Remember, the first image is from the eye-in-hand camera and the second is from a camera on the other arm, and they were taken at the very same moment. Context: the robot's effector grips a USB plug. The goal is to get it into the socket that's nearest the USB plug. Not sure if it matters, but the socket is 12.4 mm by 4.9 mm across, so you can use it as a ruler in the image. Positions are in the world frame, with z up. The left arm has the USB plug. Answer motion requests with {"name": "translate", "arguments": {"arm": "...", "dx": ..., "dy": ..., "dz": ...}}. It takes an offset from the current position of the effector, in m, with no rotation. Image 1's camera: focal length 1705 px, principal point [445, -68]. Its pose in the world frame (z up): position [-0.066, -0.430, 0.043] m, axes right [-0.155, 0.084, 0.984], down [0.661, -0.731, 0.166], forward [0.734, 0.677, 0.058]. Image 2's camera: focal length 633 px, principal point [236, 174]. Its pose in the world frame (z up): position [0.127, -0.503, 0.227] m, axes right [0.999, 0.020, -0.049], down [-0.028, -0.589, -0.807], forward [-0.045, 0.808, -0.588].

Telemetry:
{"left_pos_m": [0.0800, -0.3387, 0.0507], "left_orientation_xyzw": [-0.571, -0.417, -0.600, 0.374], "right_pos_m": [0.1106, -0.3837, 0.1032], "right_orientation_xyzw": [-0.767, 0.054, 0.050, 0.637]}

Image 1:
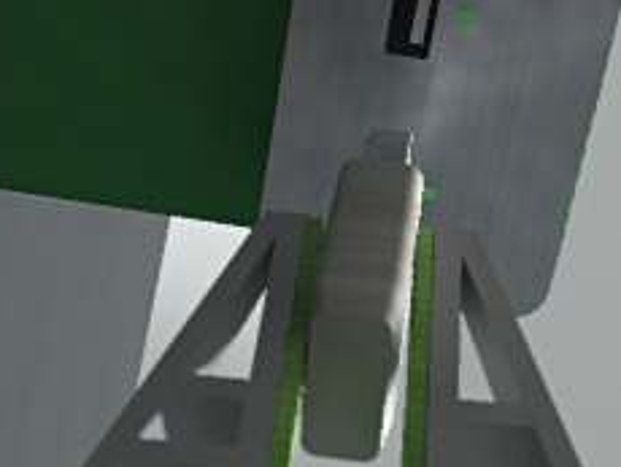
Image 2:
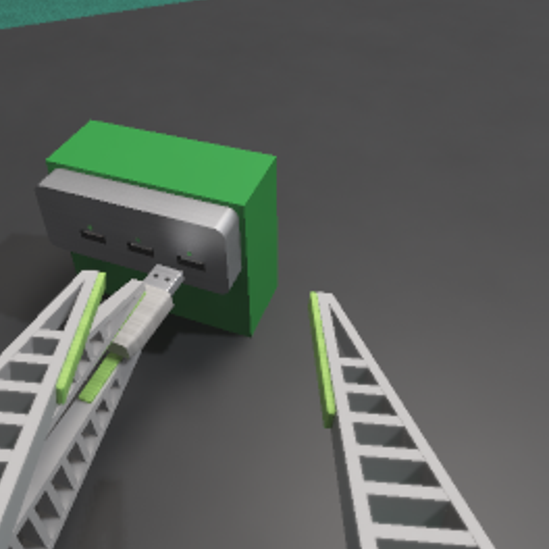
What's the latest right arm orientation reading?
[-0.767, 0.054, 0.050, 0.637]
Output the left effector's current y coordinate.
-0.3387 m
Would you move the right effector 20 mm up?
{"name": "translate", "arguments": {"arm": "right", "dx": 0.0000, "dy": 0.0000, "dz": 0.0200}}
